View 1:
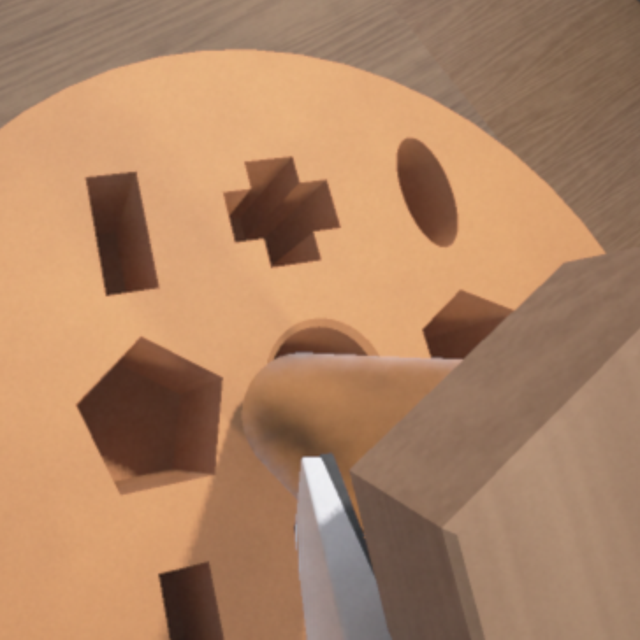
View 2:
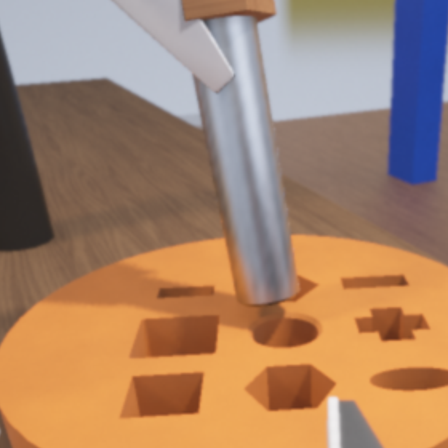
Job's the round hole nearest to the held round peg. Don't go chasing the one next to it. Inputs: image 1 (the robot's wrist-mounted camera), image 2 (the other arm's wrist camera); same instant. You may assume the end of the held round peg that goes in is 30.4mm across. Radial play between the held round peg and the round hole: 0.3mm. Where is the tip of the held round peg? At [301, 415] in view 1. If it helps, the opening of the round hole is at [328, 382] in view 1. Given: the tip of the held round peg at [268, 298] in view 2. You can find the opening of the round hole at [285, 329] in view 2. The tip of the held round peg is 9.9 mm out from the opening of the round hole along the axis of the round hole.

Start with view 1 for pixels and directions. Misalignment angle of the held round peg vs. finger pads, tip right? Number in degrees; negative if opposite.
0
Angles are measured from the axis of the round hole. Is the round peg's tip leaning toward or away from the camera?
It's leaning away from the camera.
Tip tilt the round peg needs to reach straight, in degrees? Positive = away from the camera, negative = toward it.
-11°
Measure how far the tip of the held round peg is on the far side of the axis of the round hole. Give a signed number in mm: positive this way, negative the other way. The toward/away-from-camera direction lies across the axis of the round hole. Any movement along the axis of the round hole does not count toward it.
-13
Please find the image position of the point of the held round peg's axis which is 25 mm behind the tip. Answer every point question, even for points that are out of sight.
[328, 427]
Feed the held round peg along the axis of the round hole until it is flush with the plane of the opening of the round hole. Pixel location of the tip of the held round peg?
[287, 417]
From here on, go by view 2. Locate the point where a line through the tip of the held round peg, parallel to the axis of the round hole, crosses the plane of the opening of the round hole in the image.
[269, 316]
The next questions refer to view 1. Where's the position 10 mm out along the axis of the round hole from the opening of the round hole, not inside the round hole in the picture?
[344, 378]
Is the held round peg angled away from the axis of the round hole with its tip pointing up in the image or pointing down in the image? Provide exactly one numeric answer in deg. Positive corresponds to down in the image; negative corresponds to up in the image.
-7
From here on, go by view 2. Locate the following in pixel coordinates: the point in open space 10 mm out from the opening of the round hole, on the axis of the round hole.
[284, 310]
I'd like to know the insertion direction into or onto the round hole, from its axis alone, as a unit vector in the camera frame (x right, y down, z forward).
[0.03, 0.86, 0.51]
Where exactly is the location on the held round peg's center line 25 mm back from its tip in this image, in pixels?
[259, 246]
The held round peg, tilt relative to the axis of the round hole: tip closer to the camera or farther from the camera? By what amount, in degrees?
11 deg closer
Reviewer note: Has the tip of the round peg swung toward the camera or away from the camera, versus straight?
The tip has swung 11° toward the camera.
